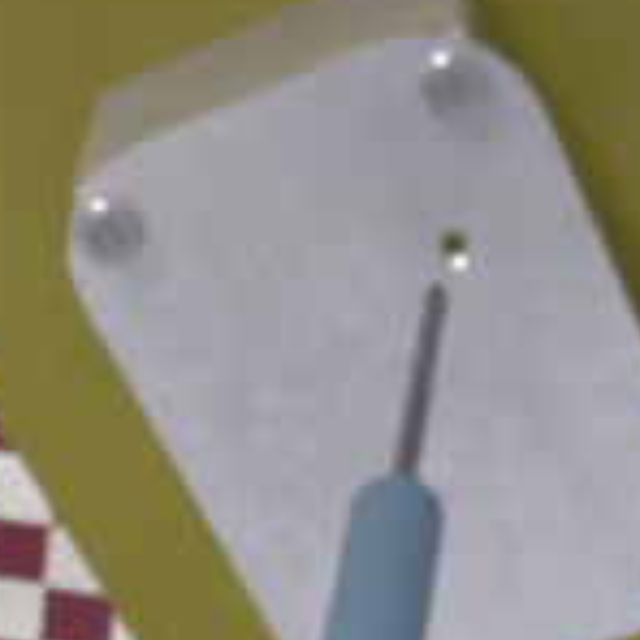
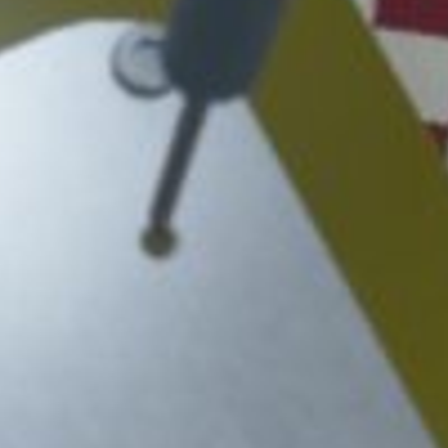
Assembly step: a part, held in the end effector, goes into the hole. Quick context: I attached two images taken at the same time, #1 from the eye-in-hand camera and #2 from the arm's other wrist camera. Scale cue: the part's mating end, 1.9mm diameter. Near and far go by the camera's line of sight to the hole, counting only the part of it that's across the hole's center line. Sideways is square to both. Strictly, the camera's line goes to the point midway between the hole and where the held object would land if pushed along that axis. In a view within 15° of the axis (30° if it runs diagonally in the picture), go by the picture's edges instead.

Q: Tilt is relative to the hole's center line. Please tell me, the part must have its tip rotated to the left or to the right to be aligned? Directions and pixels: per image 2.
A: To the left.

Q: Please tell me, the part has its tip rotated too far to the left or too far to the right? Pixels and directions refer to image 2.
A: Too far to the right.

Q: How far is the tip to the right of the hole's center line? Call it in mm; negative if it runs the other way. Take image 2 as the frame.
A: -1

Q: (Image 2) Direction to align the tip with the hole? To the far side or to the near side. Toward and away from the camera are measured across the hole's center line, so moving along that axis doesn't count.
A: far side

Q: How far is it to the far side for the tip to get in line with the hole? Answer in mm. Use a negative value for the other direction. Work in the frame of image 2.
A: 1

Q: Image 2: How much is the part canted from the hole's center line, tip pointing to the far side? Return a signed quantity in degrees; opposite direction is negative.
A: 4

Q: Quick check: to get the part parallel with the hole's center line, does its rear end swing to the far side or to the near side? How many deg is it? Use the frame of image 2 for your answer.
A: far side, 4 degrees

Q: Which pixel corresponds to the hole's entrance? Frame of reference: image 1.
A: (453, 248)

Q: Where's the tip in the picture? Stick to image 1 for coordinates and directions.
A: (439, 280)

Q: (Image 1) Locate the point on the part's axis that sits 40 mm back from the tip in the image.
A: (388, 560)

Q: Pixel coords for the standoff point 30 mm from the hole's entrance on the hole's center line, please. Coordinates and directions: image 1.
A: (457, 430)

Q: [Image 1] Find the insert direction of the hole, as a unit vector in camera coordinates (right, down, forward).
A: [0.04, -0.59, 0.81]

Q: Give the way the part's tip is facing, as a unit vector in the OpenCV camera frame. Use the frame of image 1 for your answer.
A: [0.12, -0.61, 0.79]

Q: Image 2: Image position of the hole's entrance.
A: (159, 241)

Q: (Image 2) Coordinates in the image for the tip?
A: (156, 228)

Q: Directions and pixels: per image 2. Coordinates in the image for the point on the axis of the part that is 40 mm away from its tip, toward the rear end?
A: (223, 22)

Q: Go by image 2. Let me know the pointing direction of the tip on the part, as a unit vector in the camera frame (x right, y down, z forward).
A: [0.10, 0.20, 0.97]

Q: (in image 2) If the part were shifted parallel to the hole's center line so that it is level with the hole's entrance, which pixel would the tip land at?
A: (144, 249)

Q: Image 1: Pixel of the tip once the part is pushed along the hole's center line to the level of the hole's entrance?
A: (439, 255)

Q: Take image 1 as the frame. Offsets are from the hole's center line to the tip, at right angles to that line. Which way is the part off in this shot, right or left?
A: It's off to the left.

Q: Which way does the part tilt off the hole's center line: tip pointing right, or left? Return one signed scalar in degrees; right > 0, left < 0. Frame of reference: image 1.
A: 5
